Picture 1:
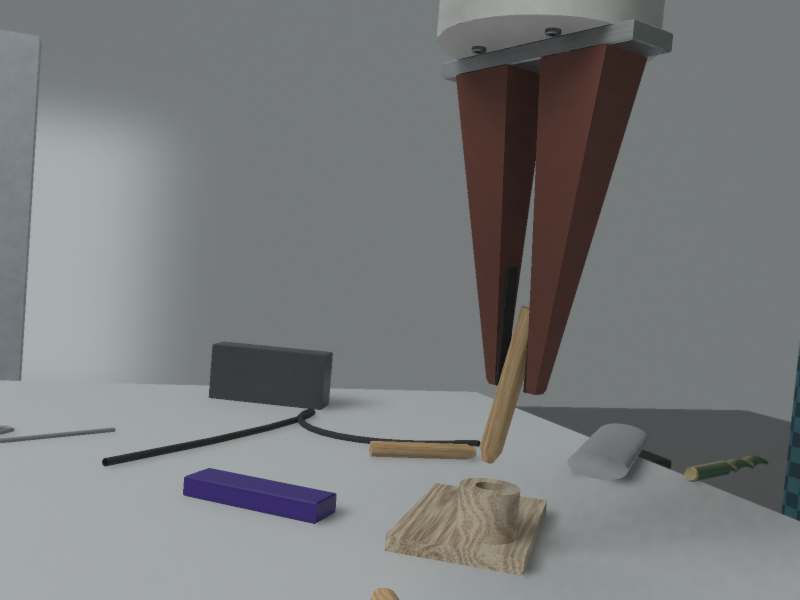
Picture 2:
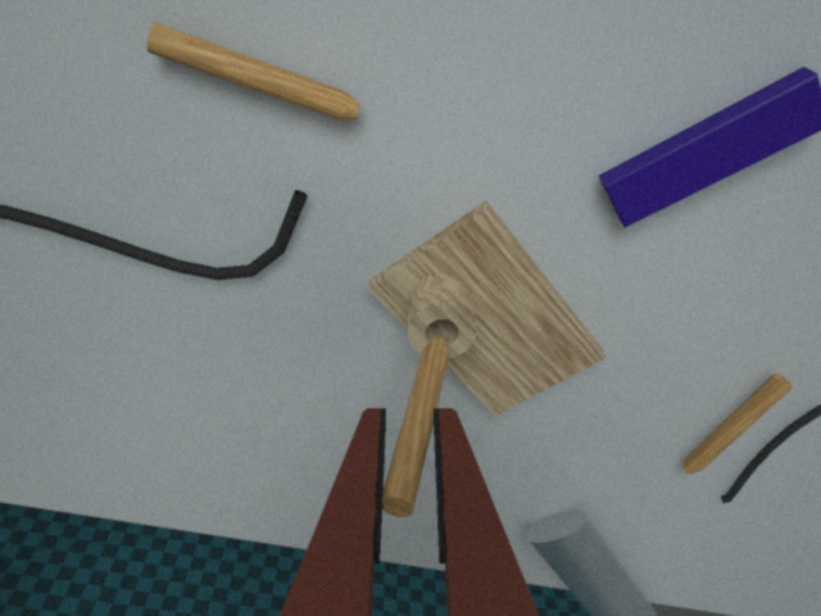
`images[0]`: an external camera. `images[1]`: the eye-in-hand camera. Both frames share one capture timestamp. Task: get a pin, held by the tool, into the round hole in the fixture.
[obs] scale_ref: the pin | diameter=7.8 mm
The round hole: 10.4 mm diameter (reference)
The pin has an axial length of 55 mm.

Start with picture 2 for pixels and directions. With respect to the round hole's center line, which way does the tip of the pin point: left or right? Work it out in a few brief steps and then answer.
Tip at x=438, y=343
50 mm back along its center line: x=401, y=487
If it were straight, that would be at x=446, y=482
The difference has a component of 45.6 px left
At about 4.35 px/mm, that's 45.6 / 4.35 = 10.5 mm
Its rear end leans asin(10.5 / 50) = 12° that way, so its tip points right
Answer: right
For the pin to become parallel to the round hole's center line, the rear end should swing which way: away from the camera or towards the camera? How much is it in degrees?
towards, 3°
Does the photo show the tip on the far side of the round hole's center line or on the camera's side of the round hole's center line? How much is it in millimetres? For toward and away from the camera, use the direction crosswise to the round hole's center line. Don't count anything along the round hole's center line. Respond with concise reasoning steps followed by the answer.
Picture 2: tip at x=438, y=343, round hole at x=442, y=332
Picture 1: tip at x=487, y=461, round hole at x=489, y=486
Let g be the gap along the axis, d the offset away from picture 2's camera, and s the offset to the right in picture 2
s ≈ -1.3 mm
In picture 2 it looks 3.0 mm out along the axis: 0.62 g + 0.78 d = 3.0
In picture 1 it looks 8.4 mm out along the axis: 0.97 g + 0.19 d + 0.17 s = 8.4
Solving: g = 9.6 mm, d = -3.8 mm
Answer: camera's side, 3.8 mm
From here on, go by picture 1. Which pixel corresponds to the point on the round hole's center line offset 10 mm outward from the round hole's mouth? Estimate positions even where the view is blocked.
x=492, y=458
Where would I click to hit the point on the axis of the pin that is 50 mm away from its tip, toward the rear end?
x=527, y=324
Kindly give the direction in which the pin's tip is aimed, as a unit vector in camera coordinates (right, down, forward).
[-0.25, 0.95, 0.18]
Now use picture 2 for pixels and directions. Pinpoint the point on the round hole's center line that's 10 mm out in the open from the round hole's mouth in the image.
x=443, y=353
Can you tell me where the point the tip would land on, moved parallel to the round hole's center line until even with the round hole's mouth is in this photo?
x=437, y=323
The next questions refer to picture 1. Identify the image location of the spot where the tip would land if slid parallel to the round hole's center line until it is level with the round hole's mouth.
x=485, y=488
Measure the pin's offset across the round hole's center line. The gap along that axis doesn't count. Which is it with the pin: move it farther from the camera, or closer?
Move it farther from the camera, 3.7 mm.
